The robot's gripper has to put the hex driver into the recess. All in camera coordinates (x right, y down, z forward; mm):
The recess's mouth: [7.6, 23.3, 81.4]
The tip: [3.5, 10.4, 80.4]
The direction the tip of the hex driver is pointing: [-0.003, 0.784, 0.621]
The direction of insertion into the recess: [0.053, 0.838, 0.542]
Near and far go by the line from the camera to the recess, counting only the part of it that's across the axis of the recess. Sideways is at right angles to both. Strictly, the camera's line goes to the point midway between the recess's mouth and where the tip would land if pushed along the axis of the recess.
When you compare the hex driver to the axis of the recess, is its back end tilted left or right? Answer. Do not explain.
right

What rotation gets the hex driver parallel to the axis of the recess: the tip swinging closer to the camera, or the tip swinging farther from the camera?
closer

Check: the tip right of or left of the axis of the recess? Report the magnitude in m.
left, 0.0037 m

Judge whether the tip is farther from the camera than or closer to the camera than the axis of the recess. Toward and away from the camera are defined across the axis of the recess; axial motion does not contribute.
farther
